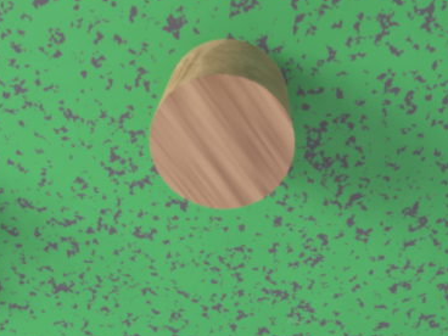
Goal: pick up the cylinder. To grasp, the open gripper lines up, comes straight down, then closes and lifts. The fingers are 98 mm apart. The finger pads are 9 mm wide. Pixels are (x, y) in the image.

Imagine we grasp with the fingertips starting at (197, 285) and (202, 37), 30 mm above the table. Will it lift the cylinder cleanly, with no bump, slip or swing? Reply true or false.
true
